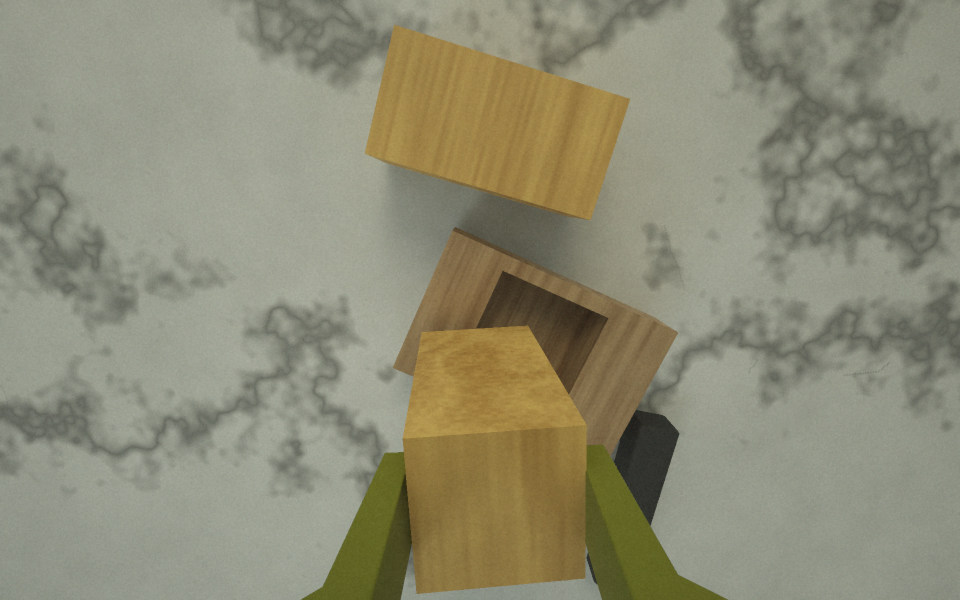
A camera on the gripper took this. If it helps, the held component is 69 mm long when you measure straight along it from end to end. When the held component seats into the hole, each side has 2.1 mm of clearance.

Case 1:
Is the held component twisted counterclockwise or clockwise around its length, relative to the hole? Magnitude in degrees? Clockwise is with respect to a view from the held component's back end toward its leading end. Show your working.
Across its leading end, its midline runs from (425, 382) to (528, 375)
Matched to the hole, that would run from (429, 359) to (523, 397)
So it's rolled about 27° counterclockwise
So: Counterclockwise, 27°
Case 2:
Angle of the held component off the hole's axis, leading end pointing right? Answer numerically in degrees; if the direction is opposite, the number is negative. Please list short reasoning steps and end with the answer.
Leading end at (477, 378)
50 mm back along its center line: (490, 460)
If it were straight, that would be at (478, 455)
The difference has a component of 10.8 px right
At about 4.21 px/mm, that's 10.8 / 4.21 = 2.6 mm
Its back end leans asin(2.6 / 50) = 3° that way, so its leading end points left
So: -3
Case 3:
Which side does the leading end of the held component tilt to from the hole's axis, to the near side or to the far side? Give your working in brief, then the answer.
Leading end at (477, 378)
50 mm back along its center line: (490, 460)
If it were straight, that would be at (478, 455)
The difference has a component of 6.9 px to the far side
At about 3.86 px/mm, that's 6.9 / 3.86 = 1.8 mm
Its back end leans asin(1.8 / 50) = 2° that way, so its leading end points to the near side
So: Near side
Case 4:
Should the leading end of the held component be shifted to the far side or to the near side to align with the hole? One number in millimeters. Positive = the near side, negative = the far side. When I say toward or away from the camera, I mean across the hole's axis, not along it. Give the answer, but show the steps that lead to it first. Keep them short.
Leading end at (477, 378), hole at (530, 346)
Gap along the axis ≈ 2.8 mm
Pushed straight in, it lands at (477, 375)
Its miss has a component of 19.4 px to the far side
Scale that way ≈ 2.77 px/mm
Offset = 19.4 / 2.77 = 7.0 mm
So: +7.0
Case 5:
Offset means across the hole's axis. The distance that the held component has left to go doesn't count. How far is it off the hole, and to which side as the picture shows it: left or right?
19.8 mm to the left
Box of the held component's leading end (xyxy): [421, 325, 529, 429]
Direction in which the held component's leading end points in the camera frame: [-0.07, -0.23, 0.97]
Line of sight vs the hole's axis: 18°
